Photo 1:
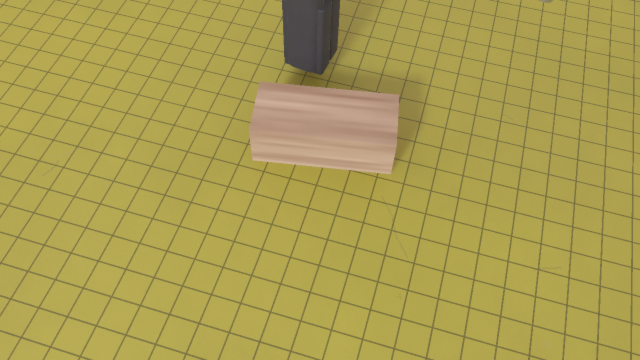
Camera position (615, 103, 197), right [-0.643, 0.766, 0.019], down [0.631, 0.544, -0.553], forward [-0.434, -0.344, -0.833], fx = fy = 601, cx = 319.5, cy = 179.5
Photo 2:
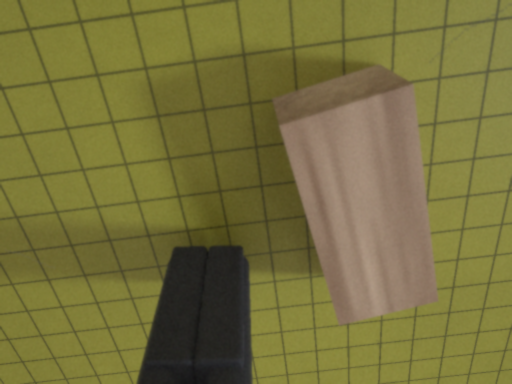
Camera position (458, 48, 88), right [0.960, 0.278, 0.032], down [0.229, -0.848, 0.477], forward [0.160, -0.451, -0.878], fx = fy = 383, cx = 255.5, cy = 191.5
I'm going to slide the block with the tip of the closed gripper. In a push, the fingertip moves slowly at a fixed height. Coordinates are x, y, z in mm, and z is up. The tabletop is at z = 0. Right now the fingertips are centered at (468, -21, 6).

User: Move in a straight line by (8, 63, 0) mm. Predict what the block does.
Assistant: It slides, and turns clockwise by about 30° (seen from above).
